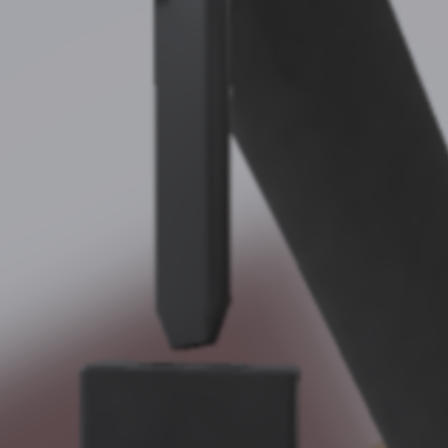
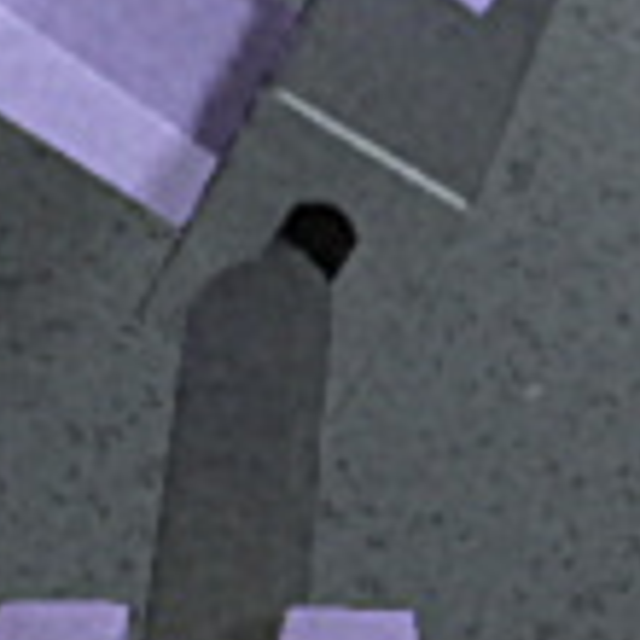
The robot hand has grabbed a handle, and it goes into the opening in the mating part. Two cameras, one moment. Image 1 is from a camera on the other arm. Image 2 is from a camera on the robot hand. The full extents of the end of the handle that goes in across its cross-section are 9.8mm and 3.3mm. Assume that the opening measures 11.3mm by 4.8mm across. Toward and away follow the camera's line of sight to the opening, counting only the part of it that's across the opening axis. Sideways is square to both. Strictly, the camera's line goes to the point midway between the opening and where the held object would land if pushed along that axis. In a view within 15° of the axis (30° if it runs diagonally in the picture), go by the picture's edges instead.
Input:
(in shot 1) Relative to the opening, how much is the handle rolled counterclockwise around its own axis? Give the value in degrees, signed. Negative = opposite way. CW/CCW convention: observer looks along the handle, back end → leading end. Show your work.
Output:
Across its leading end, its midline runs from (185, 345) to (200, 347)
Matched to the opening, that would run from (192, 344) to (194, 348)
So it's rolled about 42° clockwise
Final answer: -42

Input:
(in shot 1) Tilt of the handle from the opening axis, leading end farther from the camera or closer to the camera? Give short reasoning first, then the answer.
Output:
If it were straight, the handle would be seen about 88° from end-on
It's seen about 100° from end-on
Its back end leans 100 - 88 = 12° farther from the camera, so its leading end points closer to the camera
Final answer: closer
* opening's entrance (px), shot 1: (194, 365)
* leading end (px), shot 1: (193, 346)
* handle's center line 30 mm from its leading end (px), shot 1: (191, 50)
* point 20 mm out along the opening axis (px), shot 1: (195, 162)
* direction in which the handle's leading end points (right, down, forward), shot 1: [0.01, 1.00, -0.03]
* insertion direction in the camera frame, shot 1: [-0.02, 0.98, 0.18]
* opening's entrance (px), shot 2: (297, 268)
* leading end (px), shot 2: (263, 269)
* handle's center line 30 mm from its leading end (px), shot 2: (228, 590)
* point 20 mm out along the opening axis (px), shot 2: (212, 448)
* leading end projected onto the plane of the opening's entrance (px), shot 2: (271, 253)
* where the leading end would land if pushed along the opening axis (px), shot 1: (193, 365)
